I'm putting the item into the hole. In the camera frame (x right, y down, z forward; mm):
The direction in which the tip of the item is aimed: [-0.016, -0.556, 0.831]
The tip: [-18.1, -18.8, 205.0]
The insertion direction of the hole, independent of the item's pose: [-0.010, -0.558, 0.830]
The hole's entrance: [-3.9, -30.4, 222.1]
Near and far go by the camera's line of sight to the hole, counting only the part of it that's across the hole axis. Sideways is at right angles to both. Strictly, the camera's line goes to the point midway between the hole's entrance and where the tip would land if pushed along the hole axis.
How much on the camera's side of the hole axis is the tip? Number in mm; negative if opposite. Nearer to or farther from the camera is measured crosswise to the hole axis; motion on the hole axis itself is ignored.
-1.4

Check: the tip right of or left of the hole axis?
Left

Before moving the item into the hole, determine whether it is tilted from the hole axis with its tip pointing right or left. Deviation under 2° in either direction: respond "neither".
neither
